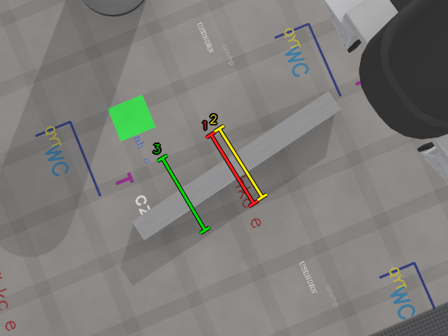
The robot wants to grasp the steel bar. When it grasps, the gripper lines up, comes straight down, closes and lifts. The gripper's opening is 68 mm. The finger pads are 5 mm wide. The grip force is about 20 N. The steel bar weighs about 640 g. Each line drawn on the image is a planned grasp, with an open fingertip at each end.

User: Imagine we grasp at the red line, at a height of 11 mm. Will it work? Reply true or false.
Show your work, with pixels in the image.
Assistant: Open fingertips: (211, 134) and (253, 203)
Way in: clear.
The fingers overlap it by 12 mm from their tips.
Width at the pads: 18 mm
Once gripped, the pads press on it head-on.
Weight: about 640 g
Center of mass: (236, 166), 4 mm horizontally from the middle of where it's gripped
The pads can hold that.
Answer: true
